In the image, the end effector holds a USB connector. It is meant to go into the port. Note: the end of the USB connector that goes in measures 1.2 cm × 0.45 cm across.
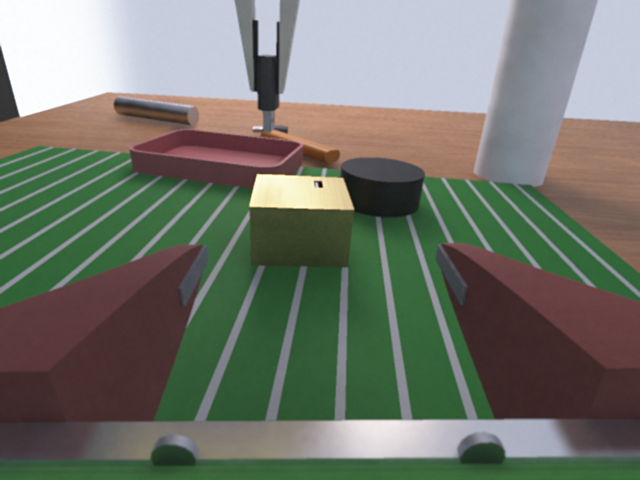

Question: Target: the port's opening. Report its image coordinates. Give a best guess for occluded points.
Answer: (318, 184)
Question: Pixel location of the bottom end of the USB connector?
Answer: (269, 130)
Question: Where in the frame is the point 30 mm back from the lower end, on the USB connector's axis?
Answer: (268, 73)
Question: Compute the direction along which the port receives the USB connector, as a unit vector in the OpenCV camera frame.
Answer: [-0.06, 0.89, 0.45]
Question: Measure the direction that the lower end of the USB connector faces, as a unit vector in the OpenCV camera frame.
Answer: [-0.04, 0.89, 0.46]
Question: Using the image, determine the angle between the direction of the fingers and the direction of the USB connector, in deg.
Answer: 1.6°
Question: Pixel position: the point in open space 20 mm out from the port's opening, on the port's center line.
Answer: (320, 147)
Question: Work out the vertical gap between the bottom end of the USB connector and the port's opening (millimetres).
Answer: 22 mm
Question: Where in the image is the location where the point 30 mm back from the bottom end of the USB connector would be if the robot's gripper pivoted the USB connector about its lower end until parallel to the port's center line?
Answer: (269, 73)
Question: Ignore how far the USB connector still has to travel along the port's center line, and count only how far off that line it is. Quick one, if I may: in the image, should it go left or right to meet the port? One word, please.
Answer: right
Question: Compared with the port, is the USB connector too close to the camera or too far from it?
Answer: Too far
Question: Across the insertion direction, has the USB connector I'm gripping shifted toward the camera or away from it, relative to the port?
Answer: It has shifted away from the camera.
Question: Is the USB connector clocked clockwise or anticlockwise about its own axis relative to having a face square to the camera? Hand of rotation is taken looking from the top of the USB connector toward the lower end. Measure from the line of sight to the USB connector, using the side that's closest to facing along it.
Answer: clockwise
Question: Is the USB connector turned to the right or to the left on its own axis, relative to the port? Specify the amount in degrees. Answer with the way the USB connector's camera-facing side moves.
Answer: left, 8.7°
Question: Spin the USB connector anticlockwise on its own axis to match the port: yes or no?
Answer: yes
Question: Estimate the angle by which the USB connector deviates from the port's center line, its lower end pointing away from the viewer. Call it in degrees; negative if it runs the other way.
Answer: +0.4
